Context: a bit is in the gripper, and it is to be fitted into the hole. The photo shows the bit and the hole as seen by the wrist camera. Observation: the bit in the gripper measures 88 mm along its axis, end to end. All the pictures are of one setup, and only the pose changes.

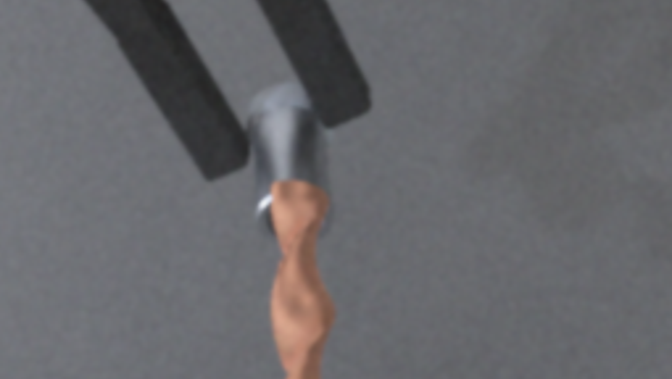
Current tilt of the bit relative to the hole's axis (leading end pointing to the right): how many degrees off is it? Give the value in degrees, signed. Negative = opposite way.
1.5

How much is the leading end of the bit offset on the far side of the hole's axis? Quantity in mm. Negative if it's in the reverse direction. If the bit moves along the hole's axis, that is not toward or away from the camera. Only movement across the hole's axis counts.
-8.7

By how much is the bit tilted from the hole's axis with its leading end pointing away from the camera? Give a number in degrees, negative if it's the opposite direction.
0.1

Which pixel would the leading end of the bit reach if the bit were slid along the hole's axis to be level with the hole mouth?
(299, 181)

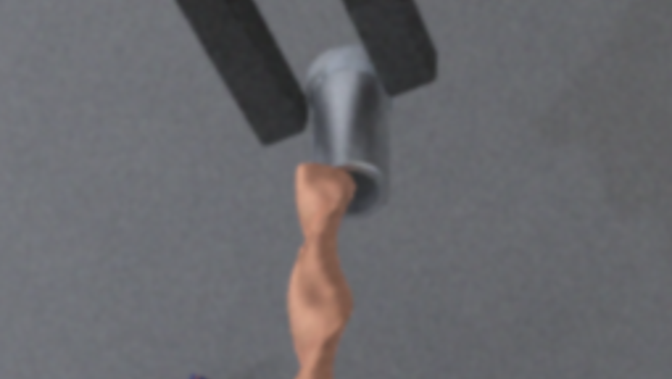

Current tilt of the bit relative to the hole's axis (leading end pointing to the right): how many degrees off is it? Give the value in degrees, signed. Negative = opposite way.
0.0

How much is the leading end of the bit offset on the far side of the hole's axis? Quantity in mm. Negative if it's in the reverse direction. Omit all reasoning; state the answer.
-4.4

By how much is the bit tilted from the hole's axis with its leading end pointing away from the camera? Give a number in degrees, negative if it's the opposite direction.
0.0

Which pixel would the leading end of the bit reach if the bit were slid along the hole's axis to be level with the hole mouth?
(326, 173)
